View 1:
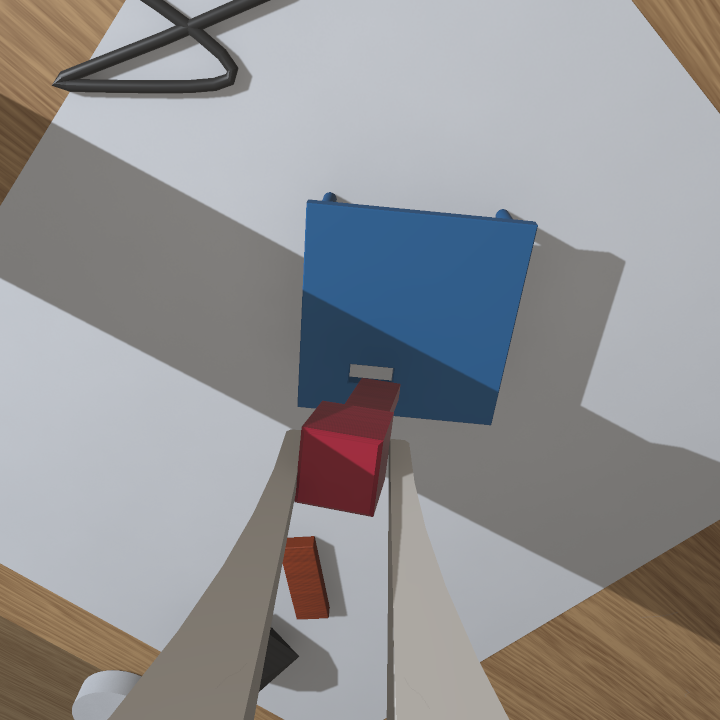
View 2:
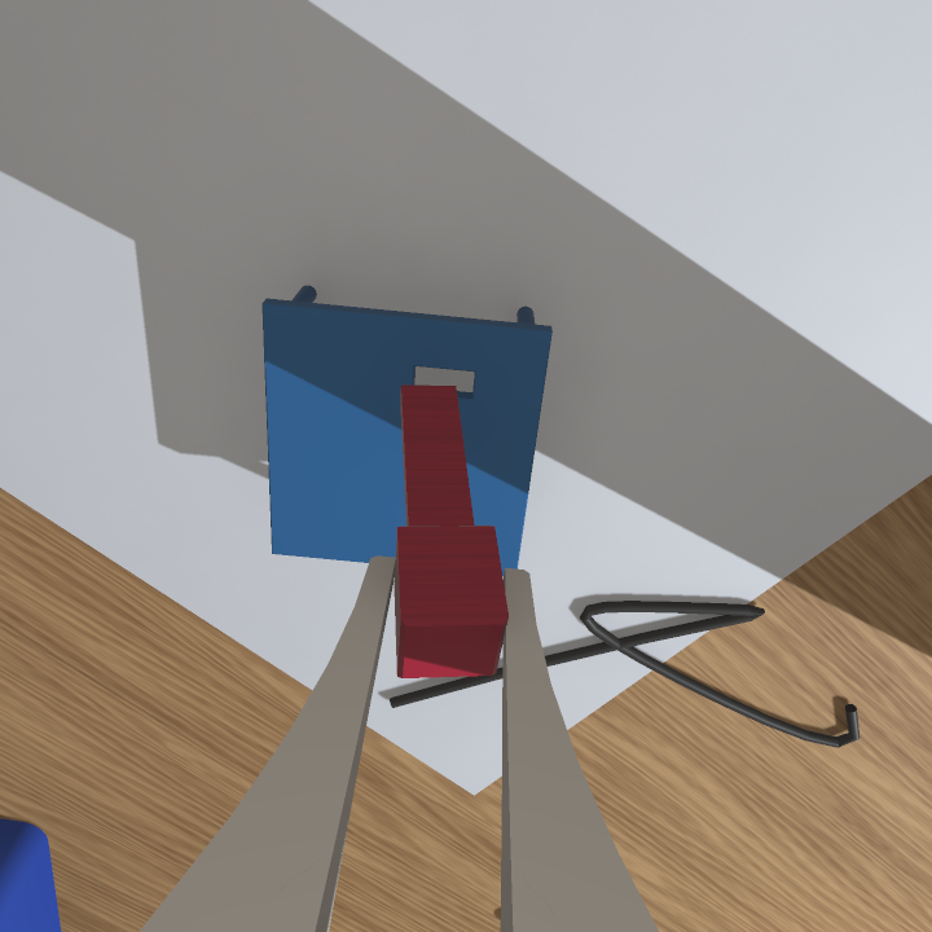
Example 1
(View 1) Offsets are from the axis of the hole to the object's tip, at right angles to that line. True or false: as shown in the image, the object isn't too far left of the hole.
True
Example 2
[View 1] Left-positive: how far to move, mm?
3.5 mm
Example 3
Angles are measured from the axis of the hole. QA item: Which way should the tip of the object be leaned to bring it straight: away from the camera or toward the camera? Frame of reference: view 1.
The tip should be leaned 15.9° toward the camera.
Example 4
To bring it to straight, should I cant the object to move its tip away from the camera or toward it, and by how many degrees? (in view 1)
Tip toward the camera, 15.9°
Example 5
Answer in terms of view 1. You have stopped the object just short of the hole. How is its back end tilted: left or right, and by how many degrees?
Left, 7.7°
